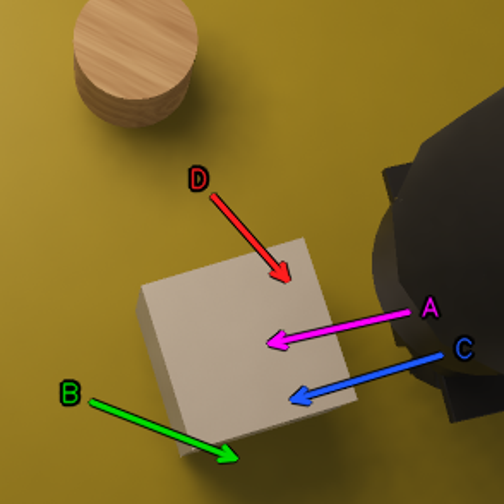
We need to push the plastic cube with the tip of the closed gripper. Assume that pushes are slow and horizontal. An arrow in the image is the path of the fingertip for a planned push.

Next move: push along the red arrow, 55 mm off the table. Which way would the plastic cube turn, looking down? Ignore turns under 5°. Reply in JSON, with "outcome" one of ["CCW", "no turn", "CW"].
{"outcome": "CW"}
